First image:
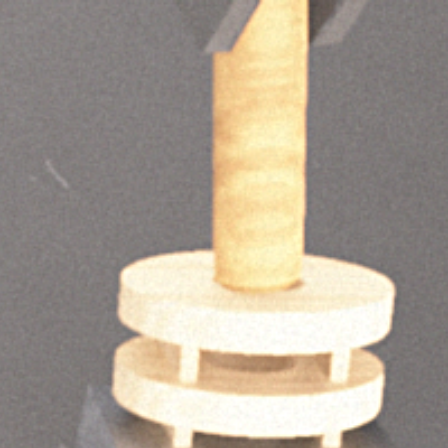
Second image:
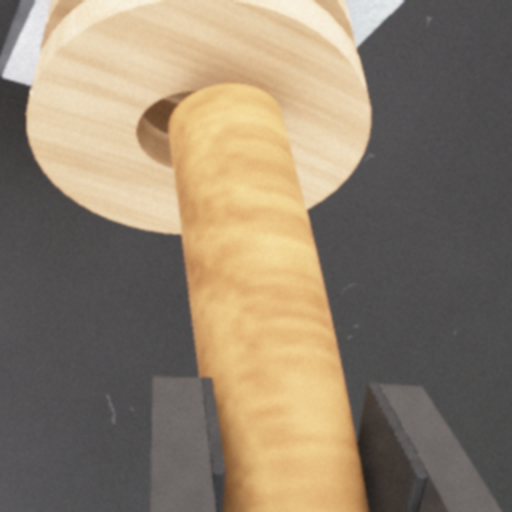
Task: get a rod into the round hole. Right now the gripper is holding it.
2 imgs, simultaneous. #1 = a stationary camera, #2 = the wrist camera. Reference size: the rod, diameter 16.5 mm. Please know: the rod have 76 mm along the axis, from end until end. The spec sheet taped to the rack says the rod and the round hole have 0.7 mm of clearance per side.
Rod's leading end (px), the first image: (257,284)
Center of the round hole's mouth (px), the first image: (258,280)
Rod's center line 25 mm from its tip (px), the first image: (258,156)
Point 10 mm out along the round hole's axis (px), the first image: (263,230)
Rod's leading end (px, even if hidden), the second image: (224,116)
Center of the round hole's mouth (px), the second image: (195,133)
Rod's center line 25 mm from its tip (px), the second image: (249,251)
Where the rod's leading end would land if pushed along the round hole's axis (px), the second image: (223,112)
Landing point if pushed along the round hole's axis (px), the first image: (256,288)
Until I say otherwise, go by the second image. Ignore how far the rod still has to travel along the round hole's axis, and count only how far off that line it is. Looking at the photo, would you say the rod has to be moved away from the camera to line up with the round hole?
Yes
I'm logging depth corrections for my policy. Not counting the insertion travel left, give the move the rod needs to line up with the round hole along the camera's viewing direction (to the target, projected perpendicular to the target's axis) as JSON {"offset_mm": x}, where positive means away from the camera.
{"offset_mm": 4.5}
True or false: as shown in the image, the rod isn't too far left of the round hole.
True
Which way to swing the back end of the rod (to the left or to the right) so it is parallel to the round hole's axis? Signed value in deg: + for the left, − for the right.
6
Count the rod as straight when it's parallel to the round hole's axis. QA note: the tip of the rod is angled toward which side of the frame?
Left
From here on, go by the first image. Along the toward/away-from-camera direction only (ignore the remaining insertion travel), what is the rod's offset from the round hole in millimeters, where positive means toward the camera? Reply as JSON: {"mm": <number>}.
{"mm": 6.1}
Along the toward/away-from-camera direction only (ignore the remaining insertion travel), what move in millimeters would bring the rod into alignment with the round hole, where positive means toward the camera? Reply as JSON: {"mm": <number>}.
{"mm": -6.1}
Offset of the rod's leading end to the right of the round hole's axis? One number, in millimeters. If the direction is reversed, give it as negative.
-0.1
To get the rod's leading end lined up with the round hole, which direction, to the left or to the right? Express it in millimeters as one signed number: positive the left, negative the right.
-0.1
